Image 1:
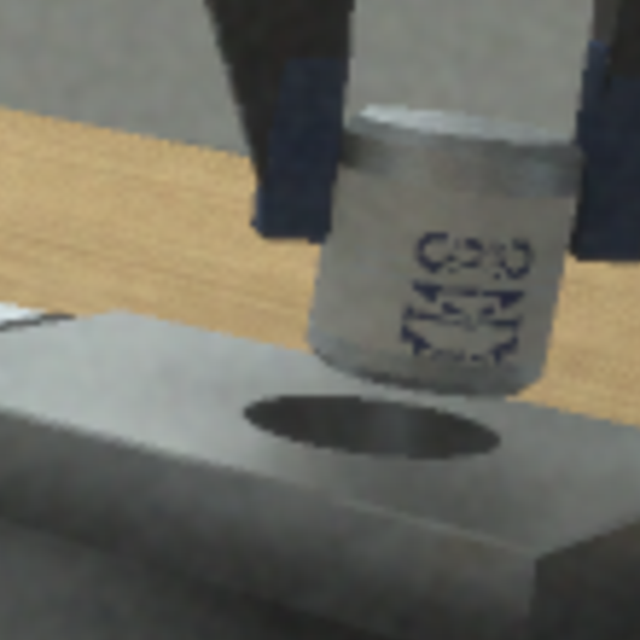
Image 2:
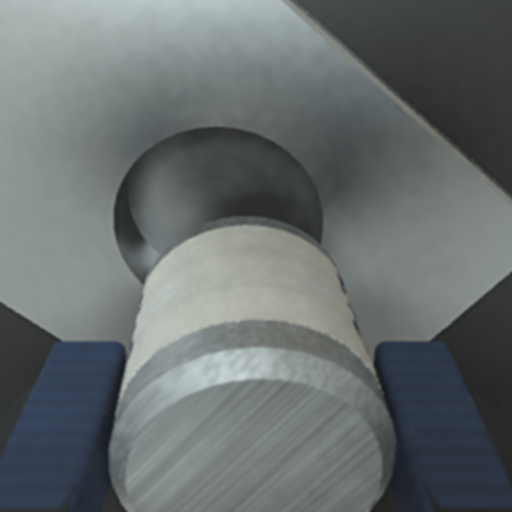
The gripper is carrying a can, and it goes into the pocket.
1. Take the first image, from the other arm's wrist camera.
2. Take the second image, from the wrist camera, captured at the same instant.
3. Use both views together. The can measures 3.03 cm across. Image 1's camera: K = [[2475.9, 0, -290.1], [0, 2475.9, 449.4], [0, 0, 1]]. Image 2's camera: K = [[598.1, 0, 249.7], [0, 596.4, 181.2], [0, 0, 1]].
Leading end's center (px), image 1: x=420, y=371
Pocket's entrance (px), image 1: x=370, y=425
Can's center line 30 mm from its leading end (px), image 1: x=461, y=143
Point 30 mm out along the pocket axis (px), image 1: x=397, y=205
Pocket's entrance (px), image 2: x=218, y=226
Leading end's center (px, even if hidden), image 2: x=243, y=299
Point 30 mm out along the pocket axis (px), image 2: x=205, y=345
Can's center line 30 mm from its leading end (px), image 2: x=253, y=460
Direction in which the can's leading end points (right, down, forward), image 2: [-0.05, -0.39, 0.92]
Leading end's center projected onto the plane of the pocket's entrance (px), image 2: x=244, y=267
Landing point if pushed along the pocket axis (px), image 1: x=411, y=441
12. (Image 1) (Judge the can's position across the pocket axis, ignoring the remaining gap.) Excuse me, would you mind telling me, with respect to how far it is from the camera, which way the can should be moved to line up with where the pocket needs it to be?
Farther from the camera
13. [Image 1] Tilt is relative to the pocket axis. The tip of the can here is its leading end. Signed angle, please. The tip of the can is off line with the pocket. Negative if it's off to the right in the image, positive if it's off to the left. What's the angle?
3°
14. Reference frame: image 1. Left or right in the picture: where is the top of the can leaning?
Right
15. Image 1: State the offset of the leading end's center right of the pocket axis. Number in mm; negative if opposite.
5.5
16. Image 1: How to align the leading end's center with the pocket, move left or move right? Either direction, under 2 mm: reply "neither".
Left
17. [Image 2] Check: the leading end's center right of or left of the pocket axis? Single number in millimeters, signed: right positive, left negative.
4.6
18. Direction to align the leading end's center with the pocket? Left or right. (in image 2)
Left
